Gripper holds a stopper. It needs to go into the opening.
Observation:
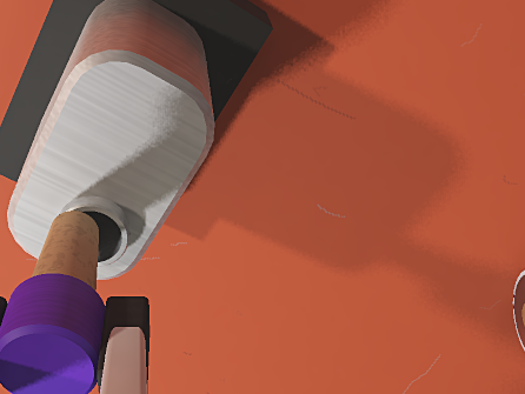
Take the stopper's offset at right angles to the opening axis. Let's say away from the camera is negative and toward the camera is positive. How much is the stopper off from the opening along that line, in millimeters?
+1 mm

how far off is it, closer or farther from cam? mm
closer, 1 mm

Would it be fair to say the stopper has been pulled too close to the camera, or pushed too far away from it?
pulled

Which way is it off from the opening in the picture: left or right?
Left
